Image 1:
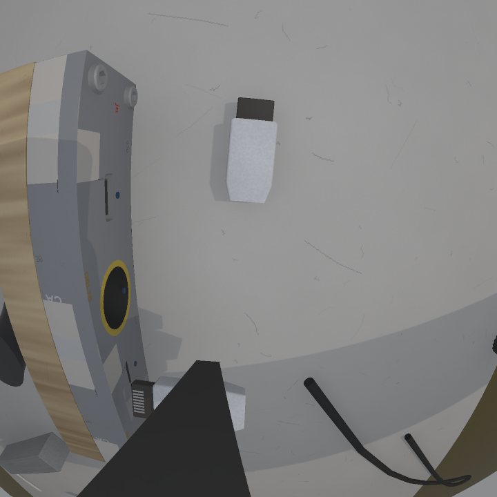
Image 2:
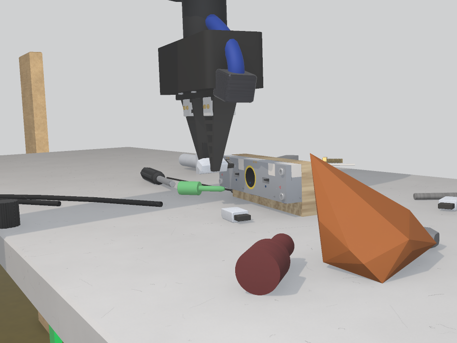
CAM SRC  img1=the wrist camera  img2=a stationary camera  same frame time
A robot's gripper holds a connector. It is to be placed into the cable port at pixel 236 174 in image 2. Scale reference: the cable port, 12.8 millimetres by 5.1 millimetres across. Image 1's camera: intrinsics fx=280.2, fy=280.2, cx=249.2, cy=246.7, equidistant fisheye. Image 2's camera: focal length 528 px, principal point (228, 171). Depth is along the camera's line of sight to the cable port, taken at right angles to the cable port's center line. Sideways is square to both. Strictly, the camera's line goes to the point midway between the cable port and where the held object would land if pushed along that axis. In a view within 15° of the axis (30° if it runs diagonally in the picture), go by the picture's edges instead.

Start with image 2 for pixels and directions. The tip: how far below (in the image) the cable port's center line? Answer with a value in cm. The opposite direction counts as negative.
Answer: -1.1
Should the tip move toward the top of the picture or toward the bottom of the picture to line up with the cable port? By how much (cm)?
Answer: Down, 1.1 cm
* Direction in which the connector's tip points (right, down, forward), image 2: [0.90, -0.08, 0.43]
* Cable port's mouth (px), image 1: (130, 372)
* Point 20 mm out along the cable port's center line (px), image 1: (186, 379)
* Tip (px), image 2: (231, 163)
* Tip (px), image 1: (134, 398)
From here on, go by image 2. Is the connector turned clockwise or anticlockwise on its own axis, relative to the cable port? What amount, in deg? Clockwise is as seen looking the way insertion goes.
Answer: Clockwise, 23 deg
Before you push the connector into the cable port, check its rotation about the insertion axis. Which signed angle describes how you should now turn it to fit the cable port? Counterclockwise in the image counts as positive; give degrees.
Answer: +23°
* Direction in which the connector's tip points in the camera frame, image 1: [-1.00, -0.05, -0.05]
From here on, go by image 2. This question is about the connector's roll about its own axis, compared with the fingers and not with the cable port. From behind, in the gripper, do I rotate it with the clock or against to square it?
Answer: against
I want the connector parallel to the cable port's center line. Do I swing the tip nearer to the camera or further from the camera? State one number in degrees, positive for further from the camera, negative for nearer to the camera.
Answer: 0
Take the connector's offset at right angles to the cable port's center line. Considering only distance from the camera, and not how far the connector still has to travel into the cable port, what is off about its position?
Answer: It is too close to the camera
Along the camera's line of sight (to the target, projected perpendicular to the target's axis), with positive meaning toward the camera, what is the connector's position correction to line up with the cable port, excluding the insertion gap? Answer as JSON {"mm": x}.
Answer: {"mm": -1}
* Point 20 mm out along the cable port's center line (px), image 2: (218, 176)
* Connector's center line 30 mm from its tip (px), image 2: (203, 165)
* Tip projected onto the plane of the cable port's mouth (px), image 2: (235, 163)
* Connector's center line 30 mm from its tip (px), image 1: (229, 407)
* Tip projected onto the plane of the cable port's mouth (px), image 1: (120, 395)
